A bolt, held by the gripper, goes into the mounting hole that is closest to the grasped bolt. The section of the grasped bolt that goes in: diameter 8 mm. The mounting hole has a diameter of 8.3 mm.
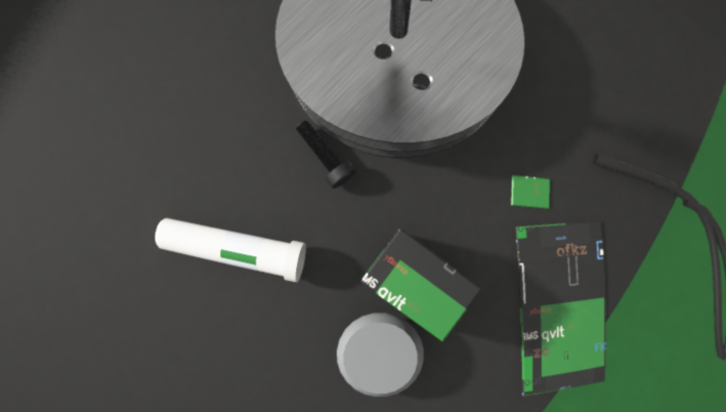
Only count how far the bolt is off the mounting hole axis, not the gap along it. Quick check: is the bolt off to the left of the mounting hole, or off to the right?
It's off to the right.
